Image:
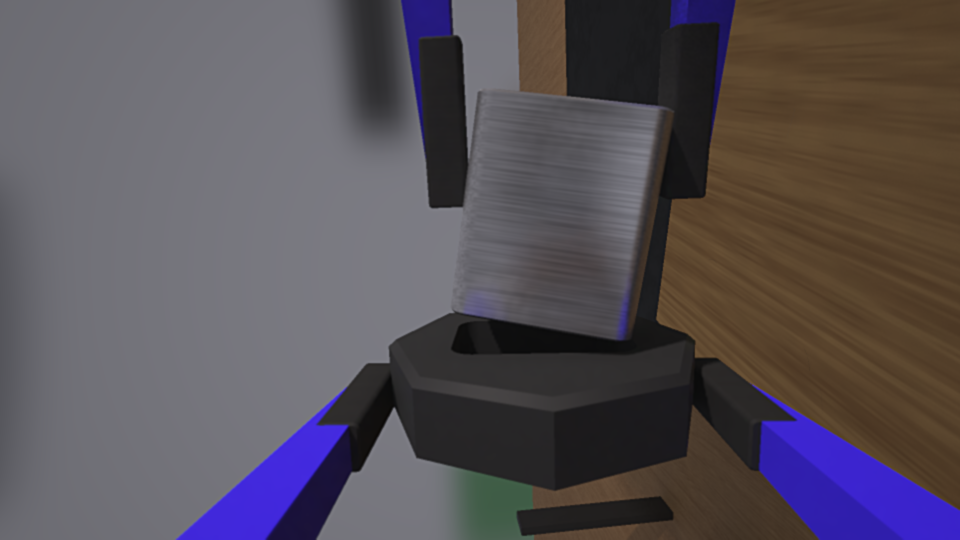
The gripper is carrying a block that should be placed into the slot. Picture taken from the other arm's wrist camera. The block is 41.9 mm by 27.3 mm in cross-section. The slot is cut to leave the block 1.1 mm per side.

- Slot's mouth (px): [540, 334]
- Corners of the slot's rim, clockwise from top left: [460, 321], [614, 318], [642, 351], [448, 355]
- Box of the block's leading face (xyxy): [449, 291, 630, 344]
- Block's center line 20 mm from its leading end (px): [552, 235]
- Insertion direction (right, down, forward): [0.04, 0.99, 0.16]
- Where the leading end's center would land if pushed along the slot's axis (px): [540, 338]
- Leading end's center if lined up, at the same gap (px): [539, 311]
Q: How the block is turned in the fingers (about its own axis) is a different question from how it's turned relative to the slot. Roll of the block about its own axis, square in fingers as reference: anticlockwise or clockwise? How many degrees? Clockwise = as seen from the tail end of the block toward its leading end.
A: 8° clockwise
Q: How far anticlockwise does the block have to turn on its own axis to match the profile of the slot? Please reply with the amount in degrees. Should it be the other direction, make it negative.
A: 6
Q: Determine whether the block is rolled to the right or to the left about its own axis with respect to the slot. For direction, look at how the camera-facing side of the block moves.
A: Left
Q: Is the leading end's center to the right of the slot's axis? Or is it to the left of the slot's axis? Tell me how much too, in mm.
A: 0.1 mm right
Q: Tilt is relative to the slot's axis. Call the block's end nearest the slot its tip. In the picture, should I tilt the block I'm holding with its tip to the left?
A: No
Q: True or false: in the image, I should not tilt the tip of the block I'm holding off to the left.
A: True
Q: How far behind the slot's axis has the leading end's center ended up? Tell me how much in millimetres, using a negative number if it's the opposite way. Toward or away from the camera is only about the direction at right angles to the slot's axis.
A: -3.2
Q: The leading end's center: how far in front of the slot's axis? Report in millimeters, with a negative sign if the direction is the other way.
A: 3.2
